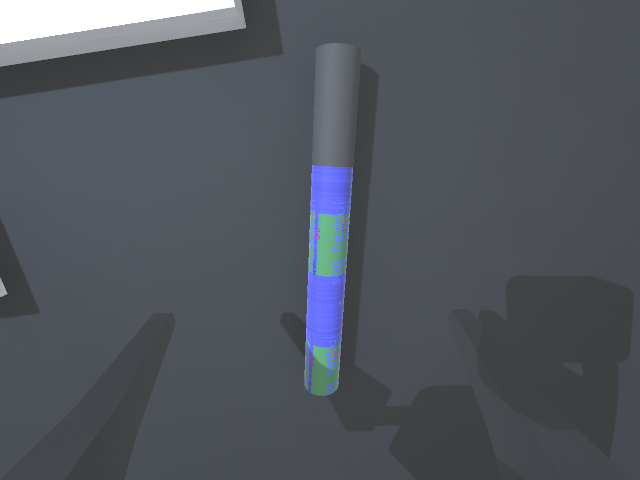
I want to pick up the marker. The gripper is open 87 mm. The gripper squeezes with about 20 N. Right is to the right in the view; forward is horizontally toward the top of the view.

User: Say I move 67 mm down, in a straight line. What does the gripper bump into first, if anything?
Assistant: The table
